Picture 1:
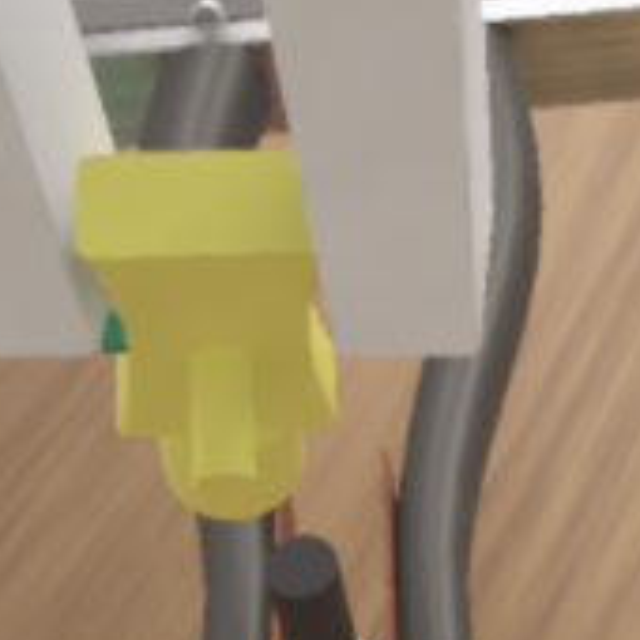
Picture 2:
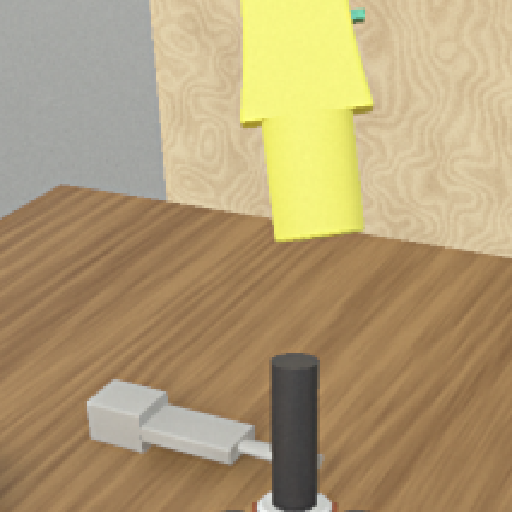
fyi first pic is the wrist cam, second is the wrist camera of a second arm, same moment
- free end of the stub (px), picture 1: [301, 565]
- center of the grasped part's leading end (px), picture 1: [234, 456]
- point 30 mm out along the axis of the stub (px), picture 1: [246, 356]
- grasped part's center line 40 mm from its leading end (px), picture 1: [210, 234]
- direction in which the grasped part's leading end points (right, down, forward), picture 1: [-0.16, 0.42, 0.89]
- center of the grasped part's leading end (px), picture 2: [320, 237]
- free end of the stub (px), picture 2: [294, 360]
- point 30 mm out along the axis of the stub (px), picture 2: [295, 124]
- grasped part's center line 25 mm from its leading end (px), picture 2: [296, 26]
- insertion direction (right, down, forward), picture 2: [0.01, 0.90, 0.44]
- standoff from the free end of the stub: 16.5 mm
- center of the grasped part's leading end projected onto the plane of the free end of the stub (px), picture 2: [318, 361]
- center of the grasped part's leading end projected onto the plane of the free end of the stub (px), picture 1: [265, 564]

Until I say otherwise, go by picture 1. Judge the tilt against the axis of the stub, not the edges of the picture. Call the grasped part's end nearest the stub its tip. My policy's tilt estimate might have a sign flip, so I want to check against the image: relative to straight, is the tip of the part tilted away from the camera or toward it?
The tip is tilted away from the camera.

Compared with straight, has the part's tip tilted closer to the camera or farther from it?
Farther from the camera.

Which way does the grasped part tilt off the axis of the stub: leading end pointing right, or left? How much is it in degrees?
left, 3.7°

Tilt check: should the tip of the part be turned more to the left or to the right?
right

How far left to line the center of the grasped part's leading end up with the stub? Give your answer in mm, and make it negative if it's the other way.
-3.0

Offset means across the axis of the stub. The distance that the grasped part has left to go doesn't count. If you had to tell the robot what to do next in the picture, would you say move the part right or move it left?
I'd say move it right.

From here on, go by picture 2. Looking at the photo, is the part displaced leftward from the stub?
No

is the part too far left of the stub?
no

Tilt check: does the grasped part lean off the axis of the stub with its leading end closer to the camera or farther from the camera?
closer
